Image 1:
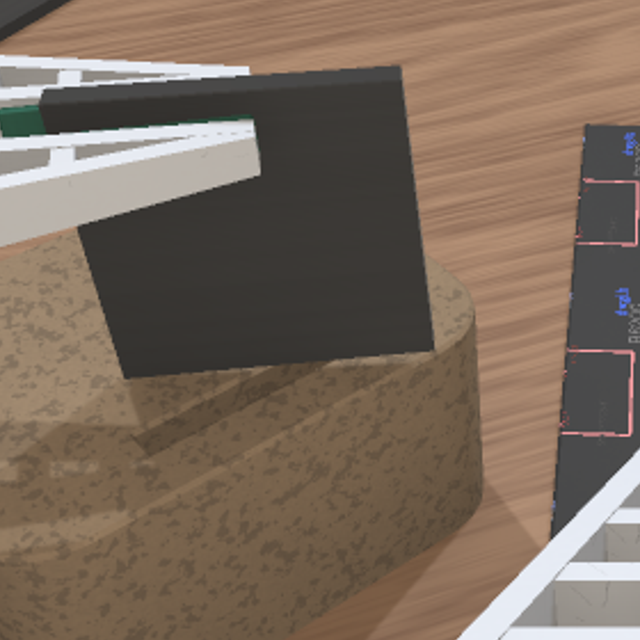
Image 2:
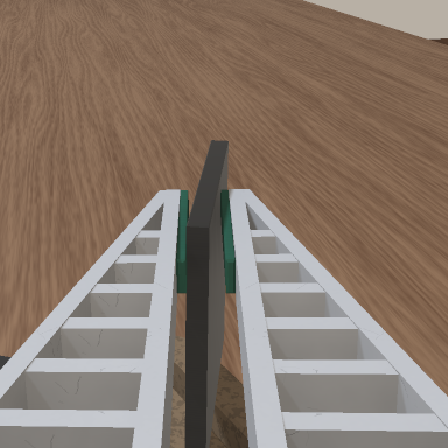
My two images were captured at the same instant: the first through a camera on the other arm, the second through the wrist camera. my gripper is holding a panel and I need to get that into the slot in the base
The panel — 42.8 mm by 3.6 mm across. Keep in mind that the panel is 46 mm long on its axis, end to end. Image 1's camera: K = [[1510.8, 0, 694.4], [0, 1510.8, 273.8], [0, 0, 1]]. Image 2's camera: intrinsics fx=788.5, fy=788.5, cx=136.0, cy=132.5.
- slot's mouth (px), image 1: [284, 369]
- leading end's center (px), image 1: [282, 357]
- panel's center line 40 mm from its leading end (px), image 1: [232, 126]
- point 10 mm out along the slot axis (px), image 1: [276, 316]
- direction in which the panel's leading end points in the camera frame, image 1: [-0.02, 0.76, 0.66]
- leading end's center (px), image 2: [206, 396]
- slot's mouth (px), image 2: [207, 407]
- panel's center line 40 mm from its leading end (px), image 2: [209, 209]
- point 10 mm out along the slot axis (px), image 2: [206, 362]
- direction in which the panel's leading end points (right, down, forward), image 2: [0.01, 0.95, 0.30]
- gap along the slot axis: 0.0024 m
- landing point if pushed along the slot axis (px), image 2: [207, 407]
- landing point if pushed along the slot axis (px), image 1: [284, 369]
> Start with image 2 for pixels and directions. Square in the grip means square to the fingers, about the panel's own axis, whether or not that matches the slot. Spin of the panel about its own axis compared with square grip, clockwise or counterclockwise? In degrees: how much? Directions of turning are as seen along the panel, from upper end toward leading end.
clockwise, 6 degrees
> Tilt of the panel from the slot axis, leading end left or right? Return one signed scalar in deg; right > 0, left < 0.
-1
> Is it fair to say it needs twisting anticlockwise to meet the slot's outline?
Yes
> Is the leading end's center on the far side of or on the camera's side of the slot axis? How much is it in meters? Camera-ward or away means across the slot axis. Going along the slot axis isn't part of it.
0.0000 m
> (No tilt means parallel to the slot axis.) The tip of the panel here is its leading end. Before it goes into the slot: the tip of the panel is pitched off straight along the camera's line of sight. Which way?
Away from the lens
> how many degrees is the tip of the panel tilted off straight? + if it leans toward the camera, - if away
-2°
